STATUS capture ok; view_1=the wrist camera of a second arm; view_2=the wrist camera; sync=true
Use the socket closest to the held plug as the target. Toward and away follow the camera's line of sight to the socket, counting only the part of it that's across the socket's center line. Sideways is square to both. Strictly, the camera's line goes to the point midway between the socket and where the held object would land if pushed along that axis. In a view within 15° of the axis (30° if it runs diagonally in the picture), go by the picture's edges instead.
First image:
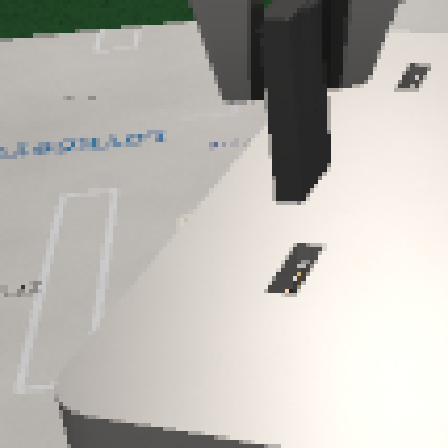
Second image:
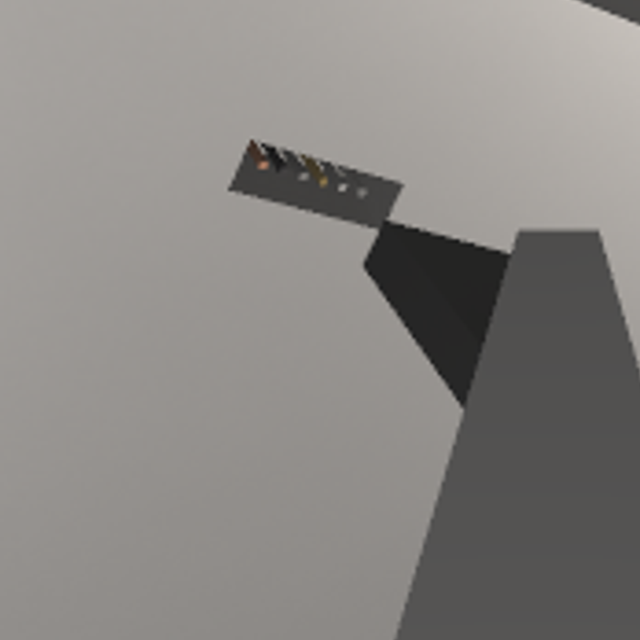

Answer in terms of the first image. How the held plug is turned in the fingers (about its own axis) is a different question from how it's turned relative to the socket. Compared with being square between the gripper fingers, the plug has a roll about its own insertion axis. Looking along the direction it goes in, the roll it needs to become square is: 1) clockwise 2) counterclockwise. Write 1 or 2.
2
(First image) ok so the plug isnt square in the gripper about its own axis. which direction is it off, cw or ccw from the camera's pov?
cw
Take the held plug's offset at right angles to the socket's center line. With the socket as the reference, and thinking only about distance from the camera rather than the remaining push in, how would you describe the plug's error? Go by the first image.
Further from the camera than the target
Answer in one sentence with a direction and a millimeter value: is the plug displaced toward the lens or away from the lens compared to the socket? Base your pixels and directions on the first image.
It is displaced 8.3 mm away from the lens.
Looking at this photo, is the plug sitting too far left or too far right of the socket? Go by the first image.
It's sitting too far right.
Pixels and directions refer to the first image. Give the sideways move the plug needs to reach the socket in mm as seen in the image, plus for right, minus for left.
-2.5 mm
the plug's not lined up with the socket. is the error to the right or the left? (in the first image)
to the right
